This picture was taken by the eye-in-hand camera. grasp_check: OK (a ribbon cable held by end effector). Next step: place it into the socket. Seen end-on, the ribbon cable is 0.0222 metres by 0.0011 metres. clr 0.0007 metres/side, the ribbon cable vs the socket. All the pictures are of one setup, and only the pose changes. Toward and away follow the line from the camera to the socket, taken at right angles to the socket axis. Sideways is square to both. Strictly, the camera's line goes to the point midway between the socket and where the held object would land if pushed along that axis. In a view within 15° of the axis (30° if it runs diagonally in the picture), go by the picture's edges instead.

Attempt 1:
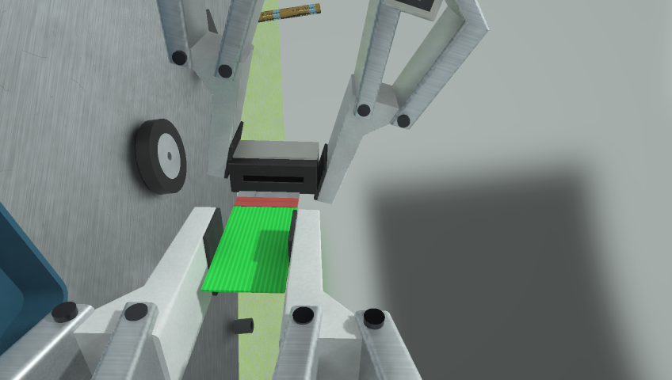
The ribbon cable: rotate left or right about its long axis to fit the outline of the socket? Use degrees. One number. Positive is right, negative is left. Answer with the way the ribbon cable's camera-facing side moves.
0
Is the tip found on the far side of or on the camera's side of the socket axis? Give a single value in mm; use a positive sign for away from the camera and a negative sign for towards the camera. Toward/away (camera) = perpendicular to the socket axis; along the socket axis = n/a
0.0
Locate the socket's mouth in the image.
[273, 179]
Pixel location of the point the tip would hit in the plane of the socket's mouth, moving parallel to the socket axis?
[273, 179]
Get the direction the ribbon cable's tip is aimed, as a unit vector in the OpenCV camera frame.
[0.00, -0.51, 0.86]
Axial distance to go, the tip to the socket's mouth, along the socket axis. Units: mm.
10.2 mm

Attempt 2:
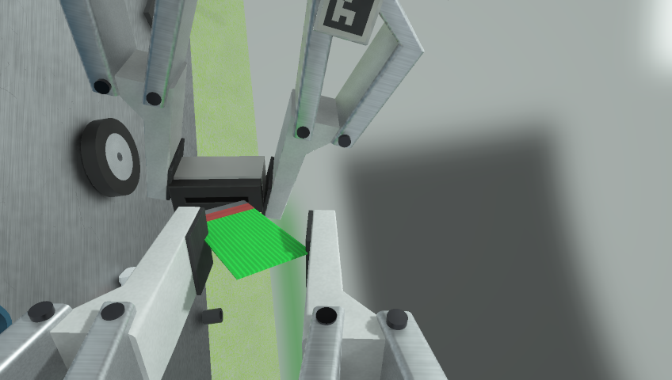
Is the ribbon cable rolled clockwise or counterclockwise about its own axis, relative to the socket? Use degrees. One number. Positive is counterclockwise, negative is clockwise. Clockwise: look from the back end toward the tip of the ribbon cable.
0
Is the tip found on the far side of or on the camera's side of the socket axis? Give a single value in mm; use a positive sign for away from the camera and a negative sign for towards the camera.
-1.9
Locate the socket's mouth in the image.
[216, 200]
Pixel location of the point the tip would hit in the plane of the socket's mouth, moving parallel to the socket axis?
[219, 196]
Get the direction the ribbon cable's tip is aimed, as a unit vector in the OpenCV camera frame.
[-0.55, -0.26, 0.79]
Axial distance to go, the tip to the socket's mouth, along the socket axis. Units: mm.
7.5 mm

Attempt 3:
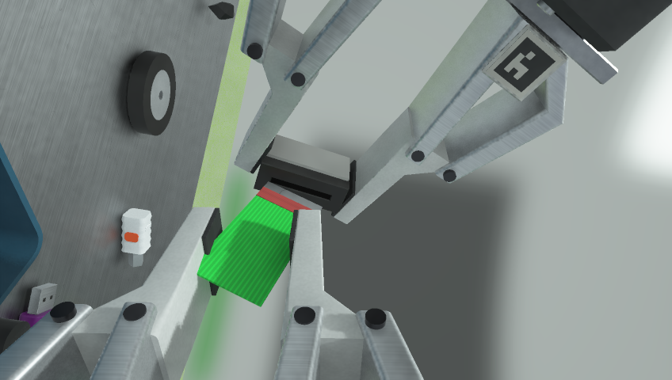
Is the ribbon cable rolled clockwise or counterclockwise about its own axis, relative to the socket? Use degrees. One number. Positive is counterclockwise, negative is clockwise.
1
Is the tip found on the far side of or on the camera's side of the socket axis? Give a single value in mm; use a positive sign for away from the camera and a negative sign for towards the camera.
-0.4
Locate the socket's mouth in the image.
[301, 189]
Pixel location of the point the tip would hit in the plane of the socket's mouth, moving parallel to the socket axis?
[296, 187]
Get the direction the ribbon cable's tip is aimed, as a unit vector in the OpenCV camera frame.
[0.29, -0.48, 0.83]
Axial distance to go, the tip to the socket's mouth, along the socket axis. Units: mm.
4.7 mm
